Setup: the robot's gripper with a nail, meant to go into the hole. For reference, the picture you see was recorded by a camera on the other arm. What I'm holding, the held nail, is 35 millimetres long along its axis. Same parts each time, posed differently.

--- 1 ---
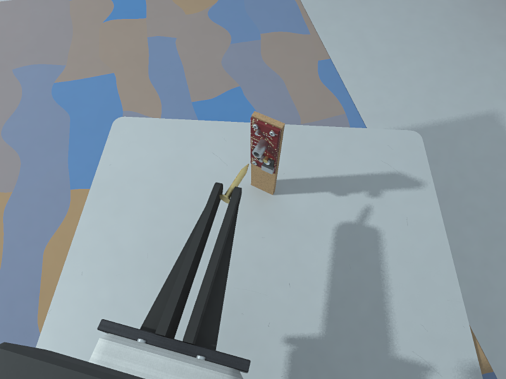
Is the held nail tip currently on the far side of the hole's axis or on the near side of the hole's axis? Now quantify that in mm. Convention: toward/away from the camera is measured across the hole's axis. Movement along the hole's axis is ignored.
0.4 mm to the near side
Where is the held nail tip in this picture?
x=248, y=163
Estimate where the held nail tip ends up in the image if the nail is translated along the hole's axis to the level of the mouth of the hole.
x=255, y=153
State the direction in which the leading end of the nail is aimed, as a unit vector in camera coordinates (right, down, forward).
[0.49, -0.78, 0.39]

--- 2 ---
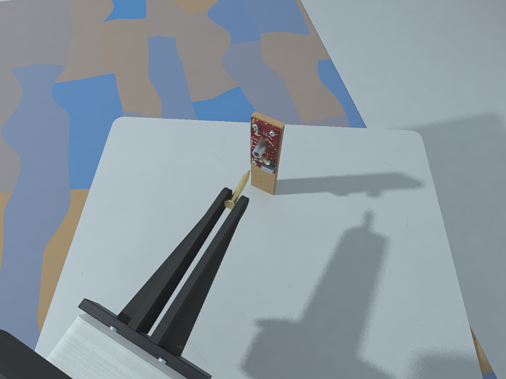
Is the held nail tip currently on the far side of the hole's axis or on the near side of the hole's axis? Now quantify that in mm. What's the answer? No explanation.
0.1 mm to the far side
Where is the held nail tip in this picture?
x=249, y=170
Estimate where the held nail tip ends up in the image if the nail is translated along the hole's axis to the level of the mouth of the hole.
x=258, y=156
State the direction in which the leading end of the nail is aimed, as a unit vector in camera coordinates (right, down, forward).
[0.40, -0.76, 0.52]

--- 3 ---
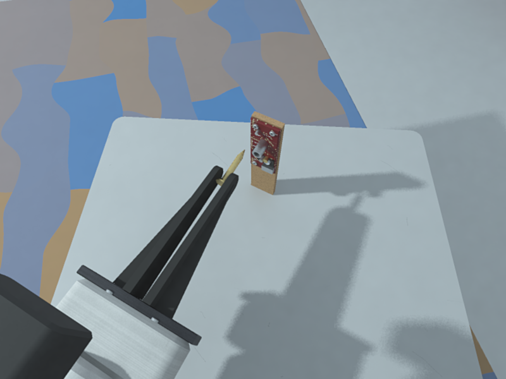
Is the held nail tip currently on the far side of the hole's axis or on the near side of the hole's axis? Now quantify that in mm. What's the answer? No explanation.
3.8 mm to the far side
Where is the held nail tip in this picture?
x=244, y=149
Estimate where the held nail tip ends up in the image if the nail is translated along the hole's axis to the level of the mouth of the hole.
x=244, y=149
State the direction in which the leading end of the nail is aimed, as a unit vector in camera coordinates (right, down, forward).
[0.49, -0.79, 0.37]

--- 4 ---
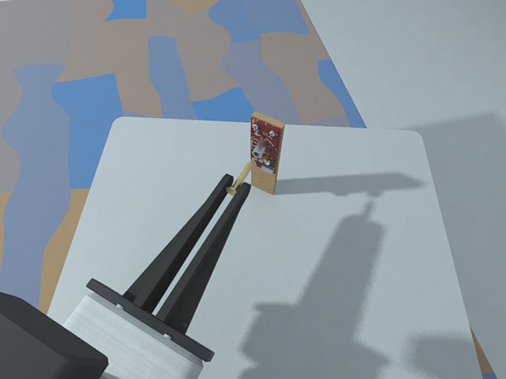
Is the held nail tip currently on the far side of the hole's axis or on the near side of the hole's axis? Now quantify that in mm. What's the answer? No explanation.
0.0 mm
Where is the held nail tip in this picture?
x=254, y=157
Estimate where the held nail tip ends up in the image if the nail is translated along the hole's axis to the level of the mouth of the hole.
x=256, y=154
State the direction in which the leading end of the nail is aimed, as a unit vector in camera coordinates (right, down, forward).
[0.47, -0.77, 0.43]

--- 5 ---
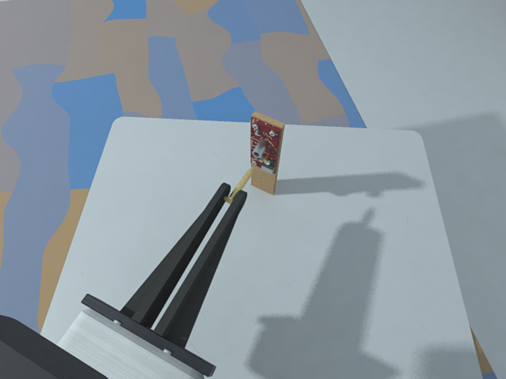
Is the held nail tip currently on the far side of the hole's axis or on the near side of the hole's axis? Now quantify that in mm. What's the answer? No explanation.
1.0 mm to the near side
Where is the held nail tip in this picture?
x=254, y=166
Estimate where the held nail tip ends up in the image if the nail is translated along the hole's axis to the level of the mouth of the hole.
x=260, y=156
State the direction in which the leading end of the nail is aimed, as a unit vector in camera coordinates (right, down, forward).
[0.51, -0.77, 0.39]

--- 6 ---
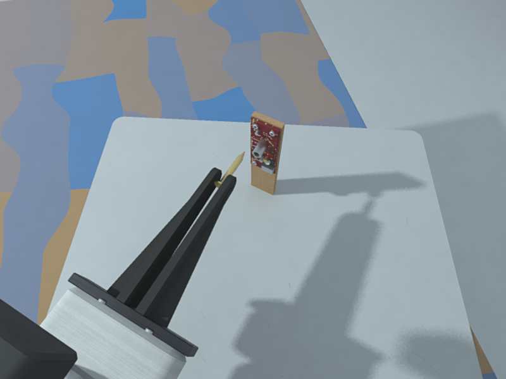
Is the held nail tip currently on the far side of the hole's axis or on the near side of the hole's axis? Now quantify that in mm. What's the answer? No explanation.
3.7 mm to the near side
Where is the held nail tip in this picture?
x=244, y=151
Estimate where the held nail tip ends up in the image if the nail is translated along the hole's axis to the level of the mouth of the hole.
x=248, y=146
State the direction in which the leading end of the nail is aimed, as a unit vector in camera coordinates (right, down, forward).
[0.50, -0.77, 0.39]

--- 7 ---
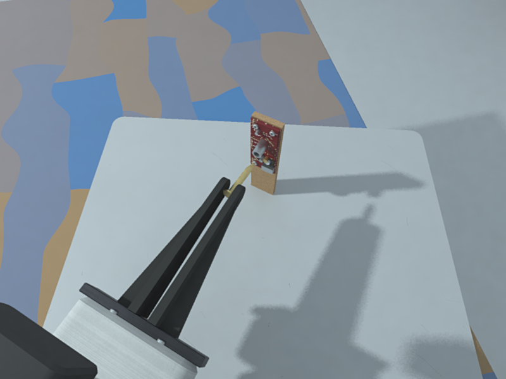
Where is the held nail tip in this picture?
x=254, y=162
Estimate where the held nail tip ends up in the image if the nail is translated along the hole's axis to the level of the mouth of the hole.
x=258, y=155
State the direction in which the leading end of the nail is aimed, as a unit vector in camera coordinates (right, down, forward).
[0.53, -0.72, 0.44]
